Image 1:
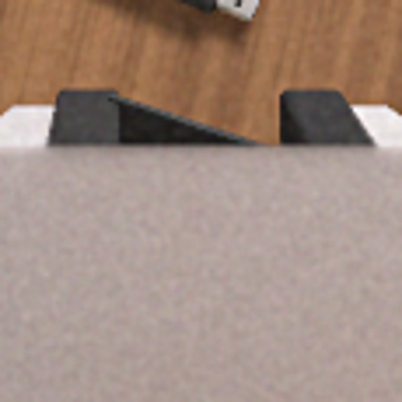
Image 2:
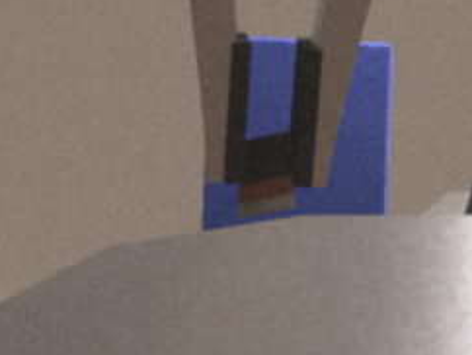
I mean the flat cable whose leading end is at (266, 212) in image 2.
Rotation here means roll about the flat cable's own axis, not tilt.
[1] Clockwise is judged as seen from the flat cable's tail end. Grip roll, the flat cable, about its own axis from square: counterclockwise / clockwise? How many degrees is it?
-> clockwise, 24°
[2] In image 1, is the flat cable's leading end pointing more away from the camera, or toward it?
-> away
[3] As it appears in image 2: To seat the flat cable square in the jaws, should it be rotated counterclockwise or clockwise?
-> clockwise
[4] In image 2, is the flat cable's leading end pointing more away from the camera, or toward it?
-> toward
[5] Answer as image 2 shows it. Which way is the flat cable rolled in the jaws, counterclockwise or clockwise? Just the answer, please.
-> counterclockwise
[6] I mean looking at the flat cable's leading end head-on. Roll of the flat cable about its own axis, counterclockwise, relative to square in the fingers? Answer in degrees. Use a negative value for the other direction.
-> 24
